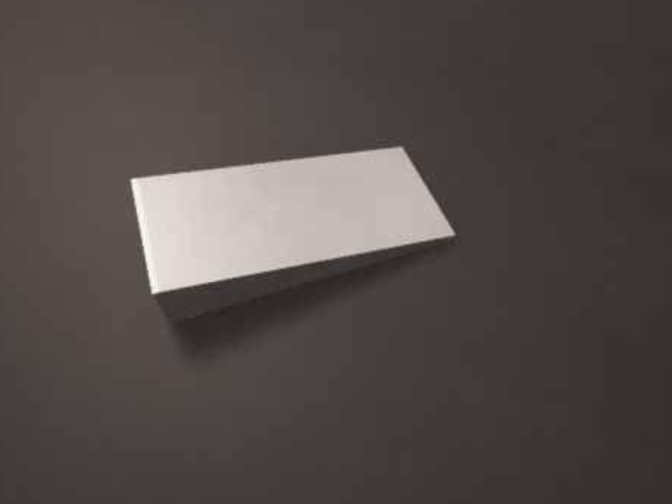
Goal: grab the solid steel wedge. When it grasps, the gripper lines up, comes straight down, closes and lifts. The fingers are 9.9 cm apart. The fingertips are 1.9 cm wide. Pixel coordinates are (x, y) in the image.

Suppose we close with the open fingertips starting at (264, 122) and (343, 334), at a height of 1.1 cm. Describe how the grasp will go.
It's held firmly, and lifts cleanly.
